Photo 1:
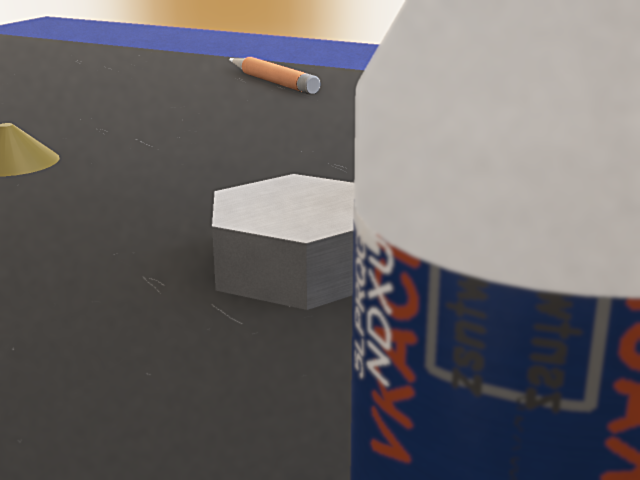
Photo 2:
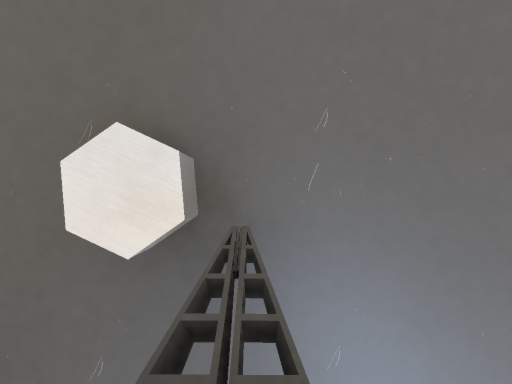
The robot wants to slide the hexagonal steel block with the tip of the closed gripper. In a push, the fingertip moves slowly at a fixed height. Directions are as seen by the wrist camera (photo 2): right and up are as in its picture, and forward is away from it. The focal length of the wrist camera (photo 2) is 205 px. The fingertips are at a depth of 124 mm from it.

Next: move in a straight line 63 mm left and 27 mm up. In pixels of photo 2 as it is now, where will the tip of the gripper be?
(137, 186)

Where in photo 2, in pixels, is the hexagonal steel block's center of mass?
(136, 190)

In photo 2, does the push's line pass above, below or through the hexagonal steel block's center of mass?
Through it

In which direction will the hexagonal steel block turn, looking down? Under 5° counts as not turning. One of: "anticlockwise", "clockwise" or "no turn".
no turn

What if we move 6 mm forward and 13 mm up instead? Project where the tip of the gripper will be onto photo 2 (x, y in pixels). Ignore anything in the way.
(241, 208)
